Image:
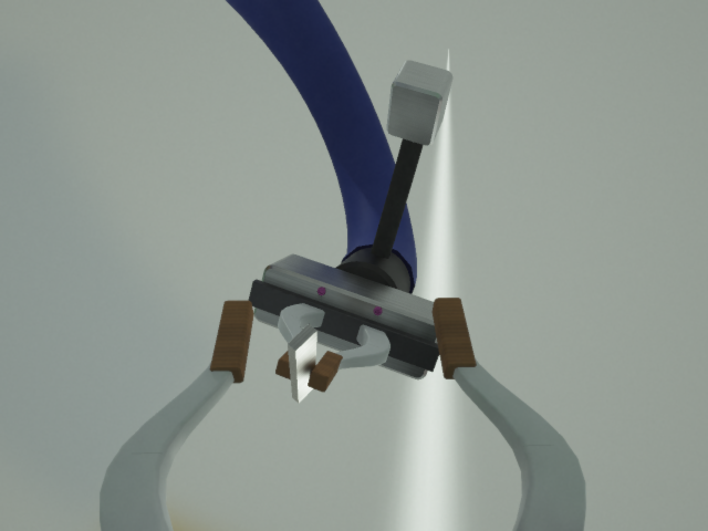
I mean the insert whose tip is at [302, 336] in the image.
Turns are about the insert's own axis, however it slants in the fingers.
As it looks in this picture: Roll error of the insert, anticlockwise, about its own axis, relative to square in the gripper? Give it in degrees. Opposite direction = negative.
-21
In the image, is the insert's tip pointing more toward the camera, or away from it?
Toward
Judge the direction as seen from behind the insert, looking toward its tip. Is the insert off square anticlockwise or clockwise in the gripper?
Anticlockwise
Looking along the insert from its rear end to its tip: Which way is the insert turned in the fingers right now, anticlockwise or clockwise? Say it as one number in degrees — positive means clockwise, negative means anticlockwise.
-21
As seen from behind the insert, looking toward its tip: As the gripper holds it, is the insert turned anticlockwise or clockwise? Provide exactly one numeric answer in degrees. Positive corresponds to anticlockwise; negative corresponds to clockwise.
21
